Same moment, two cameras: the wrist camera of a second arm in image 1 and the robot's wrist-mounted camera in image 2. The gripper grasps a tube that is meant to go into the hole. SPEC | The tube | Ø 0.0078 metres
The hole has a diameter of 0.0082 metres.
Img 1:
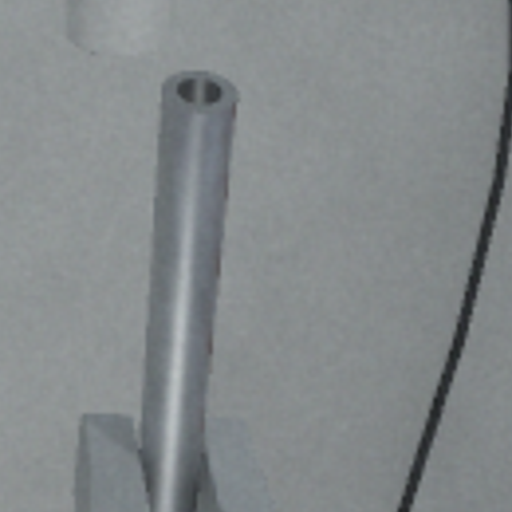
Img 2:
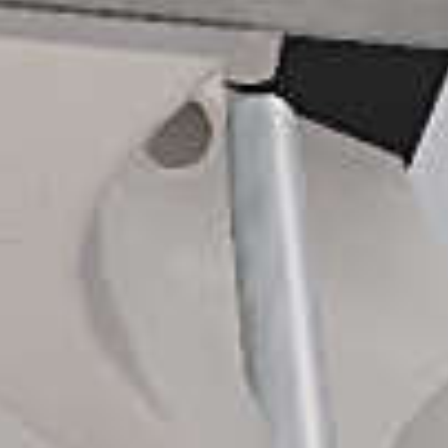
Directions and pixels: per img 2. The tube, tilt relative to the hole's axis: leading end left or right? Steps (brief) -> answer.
Leading end at (260,129)
30 mm back along its center line: (281,338)
If it were straight, that would be at (271,300)
The difference has a component of 10.9 px right
At about 10.79 px/mm, that's 10.9 / 10.79 = 1.0 mm
Its back end leans asin(1.0 / 30) = 2° that way, so its leading end points left
=> left
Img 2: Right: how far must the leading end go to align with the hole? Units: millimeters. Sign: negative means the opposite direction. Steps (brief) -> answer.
Leading end at (260,129), hole at (175,132)
Gap along the axis ≈ 4.3 mm
Pushed straight in, it lands at (258,108)
Its miss has a component of 83.9 px right
Scale that way ≈ 9.24 px/mm
Offset = 83.9 / 9.24 = 9.1 mm
=> -9.1
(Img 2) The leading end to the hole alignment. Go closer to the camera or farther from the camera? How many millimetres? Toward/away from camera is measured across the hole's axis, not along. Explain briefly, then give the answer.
Img 2: leading end at (260,129), hole at (175,132)
Img 1: leading end at (199,91), hole at (114,37)
Let g be the gap along the axis, d the offset away from img 2's camera, and s the offset to the right in img 2
s ≈ 9.1 mm
In img 2 it looks -0.5 mm out along the axis: 0.46 g + 0.88 d - 0.06 s = -0.5
In img 1 it looks 4.8 mm out along the axis: 0.92 g - 0.39 d = 4.8
Solving: g = 4.3 mm, d = -2.2 mm
=> farther, 2.2 mm
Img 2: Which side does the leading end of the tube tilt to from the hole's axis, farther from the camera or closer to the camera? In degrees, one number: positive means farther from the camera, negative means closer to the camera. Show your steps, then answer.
Leading end at (260,129)
30 mm back along its center line: (281,338)
If it were straight, that would be at (271,300)
The difference has a component of 40.8 px farther from the camera
At about 9.38 px/mm, that's 40.8 / 9.38 = 4.3 mm
Its back end leans asin(4.3 / 30) = 8° that way, so its leading end points closer to the camera
=> -8
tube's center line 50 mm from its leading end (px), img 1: (172,427)
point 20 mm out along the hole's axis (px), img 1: (101,204)
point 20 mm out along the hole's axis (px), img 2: (174,237)
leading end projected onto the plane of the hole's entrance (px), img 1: (203,52)
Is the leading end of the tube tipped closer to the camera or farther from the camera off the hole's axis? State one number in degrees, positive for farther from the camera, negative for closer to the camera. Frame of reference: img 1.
-8
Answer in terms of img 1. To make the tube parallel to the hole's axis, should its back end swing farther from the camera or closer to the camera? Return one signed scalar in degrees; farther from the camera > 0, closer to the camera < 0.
-8
